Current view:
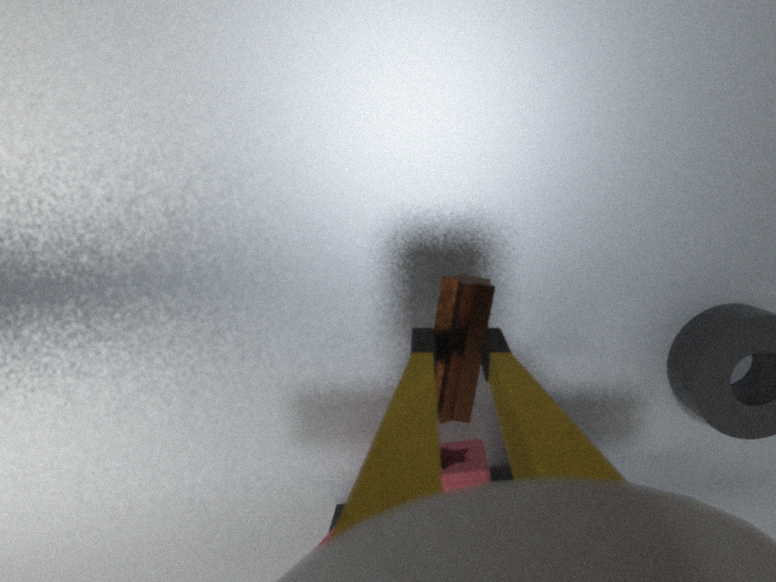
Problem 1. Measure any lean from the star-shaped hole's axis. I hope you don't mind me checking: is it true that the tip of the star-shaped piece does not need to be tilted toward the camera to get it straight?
No
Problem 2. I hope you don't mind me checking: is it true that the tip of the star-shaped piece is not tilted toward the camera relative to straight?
Yes
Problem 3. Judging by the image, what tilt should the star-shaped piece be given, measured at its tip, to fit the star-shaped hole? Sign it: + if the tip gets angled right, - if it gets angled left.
16°
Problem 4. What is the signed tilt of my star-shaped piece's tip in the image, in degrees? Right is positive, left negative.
-16°
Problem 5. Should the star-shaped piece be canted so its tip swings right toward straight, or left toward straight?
Right
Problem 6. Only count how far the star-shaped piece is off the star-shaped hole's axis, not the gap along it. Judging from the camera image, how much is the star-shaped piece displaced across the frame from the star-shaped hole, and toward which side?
1 mm toward the right
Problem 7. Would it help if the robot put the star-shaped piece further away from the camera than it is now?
Yes
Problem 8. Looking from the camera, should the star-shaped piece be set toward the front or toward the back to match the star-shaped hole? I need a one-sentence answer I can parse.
It should be set toward the back.
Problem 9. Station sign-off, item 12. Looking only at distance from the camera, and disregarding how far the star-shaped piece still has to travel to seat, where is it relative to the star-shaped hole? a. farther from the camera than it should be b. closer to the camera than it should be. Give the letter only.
b
